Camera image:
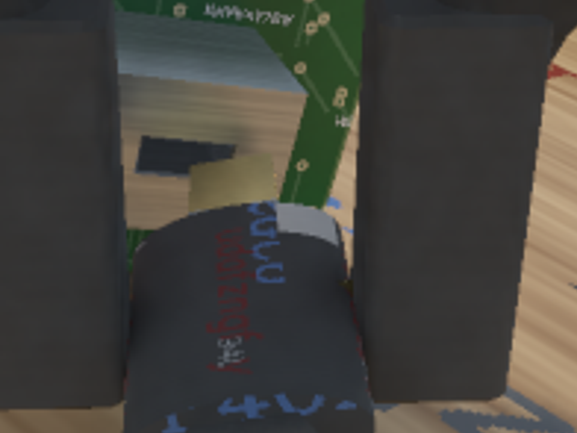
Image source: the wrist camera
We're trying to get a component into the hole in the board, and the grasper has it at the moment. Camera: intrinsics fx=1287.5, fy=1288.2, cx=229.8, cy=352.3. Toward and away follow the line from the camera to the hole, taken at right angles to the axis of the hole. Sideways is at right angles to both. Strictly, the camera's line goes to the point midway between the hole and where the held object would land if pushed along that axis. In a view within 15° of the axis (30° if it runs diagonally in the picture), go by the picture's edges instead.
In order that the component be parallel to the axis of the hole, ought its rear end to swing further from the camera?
Yes
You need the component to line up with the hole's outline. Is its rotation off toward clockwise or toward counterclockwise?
It's off toward counterclockwise.
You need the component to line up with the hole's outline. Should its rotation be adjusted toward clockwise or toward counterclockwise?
It should be adjusted toward clockwise.
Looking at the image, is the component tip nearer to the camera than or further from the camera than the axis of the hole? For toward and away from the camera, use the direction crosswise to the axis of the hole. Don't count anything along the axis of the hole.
Further
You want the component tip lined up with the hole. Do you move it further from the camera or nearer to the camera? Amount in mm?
Nearer, 2.1 mm
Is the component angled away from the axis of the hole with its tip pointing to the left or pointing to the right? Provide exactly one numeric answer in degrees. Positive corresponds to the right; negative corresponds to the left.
11.9
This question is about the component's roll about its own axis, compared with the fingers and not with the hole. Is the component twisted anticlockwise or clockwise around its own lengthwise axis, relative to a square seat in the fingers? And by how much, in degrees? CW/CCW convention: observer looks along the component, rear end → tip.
Anticlockwise, 8.8°
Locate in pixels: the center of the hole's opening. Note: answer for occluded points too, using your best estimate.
[185, 159]
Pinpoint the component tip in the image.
[232, 169]
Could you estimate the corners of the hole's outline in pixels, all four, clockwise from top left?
[143, 138], [233, 146], [225, 178], [136, 171]
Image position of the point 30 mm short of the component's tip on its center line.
[245, 391]
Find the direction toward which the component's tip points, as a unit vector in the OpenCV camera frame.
[-0.02, -0.54, 0.84]
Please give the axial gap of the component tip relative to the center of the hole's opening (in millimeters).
1.4 mm
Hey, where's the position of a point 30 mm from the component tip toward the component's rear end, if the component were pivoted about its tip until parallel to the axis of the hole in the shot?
[382, 405]
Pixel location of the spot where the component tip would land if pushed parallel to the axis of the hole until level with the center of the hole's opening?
[227, 161]
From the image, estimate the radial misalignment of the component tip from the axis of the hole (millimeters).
3.4 mm
